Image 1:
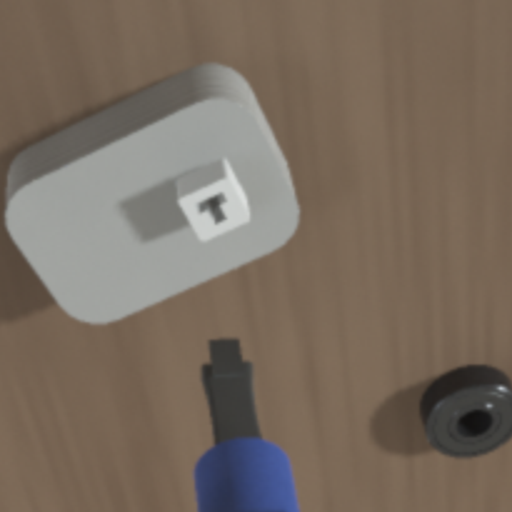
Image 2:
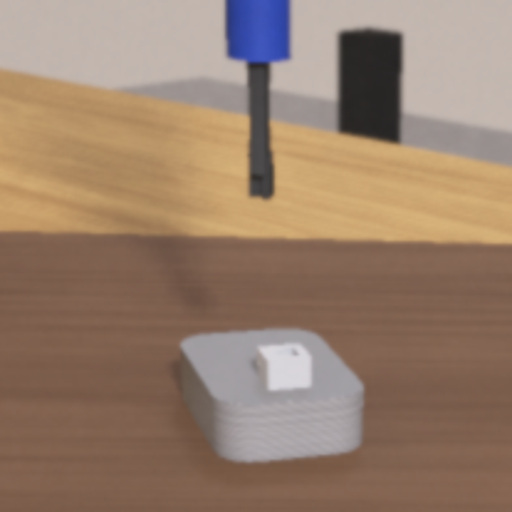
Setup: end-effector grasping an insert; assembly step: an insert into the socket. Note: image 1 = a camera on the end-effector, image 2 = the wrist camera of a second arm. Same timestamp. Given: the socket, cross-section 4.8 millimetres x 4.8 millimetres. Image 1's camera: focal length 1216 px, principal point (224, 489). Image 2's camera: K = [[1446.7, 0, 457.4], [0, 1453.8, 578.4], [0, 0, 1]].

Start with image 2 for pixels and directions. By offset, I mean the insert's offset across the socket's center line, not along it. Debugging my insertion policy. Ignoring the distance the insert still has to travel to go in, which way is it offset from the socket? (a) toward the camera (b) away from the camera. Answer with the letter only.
b

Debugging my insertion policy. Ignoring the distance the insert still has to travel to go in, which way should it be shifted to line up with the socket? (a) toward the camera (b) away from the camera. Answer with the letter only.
a

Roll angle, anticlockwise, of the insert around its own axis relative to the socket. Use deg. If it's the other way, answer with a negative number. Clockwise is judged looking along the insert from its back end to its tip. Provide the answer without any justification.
-25

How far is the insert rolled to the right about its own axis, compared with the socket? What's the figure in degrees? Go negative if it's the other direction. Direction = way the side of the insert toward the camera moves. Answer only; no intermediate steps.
-25
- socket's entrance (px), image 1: (214, 210)
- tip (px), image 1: (223, 350)
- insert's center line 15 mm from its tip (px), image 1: (234, 421)
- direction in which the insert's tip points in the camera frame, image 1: [-0.10, -0.70, 0.70]
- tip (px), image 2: (260, 197)
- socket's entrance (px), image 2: (284, 352)
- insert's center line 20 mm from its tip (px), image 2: (259, 84)
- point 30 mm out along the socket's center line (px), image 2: (283, 195)
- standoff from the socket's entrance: 2.90 cm
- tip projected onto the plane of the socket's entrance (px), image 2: (263, 348)
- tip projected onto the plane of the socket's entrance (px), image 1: (205, 235)
